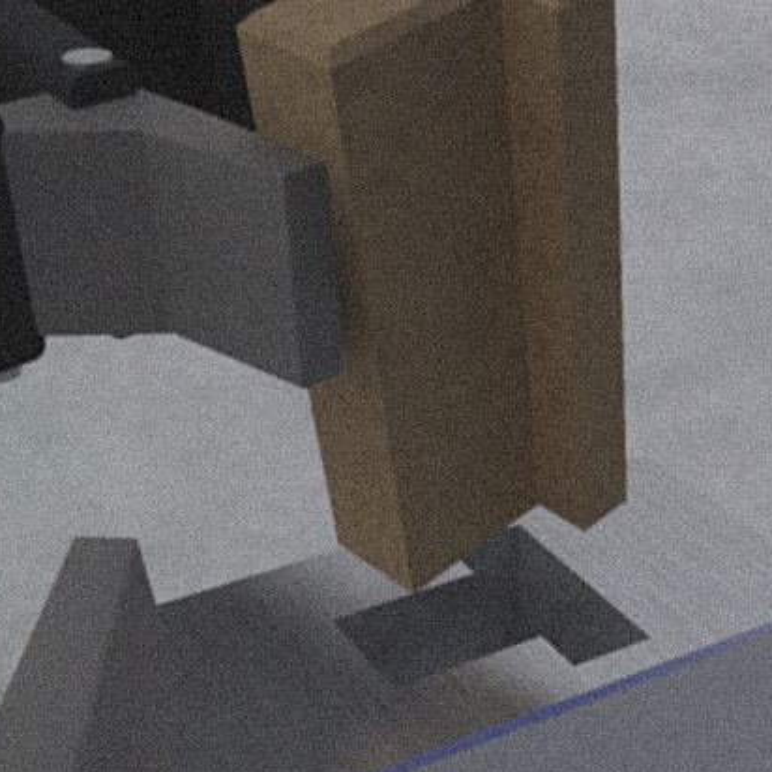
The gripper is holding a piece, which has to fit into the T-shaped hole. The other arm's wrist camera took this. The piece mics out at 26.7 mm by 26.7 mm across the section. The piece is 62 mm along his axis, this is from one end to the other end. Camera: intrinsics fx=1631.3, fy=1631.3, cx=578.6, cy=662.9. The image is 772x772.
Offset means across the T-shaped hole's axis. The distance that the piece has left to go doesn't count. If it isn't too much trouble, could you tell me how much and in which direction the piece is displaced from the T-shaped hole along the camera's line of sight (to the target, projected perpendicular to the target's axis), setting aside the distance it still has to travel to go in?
1.0 mm toward the camera
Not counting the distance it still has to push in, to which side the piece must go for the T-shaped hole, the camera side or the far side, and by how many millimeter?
To the far side, 1.0 mm.
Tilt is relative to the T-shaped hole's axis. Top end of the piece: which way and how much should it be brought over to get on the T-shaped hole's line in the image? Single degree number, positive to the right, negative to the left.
4°
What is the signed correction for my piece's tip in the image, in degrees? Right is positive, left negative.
-4°
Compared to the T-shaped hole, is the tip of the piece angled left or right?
Right.
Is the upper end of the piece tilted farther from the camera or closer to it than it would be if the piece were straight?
closer
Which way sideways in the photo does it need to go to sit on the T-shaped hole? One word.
right
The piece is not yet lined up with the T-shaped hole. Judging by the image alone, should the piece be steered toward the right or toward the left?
Toward the right
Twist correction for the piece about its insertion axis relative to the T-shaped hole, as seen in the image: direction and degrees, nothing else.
clockwise 14°
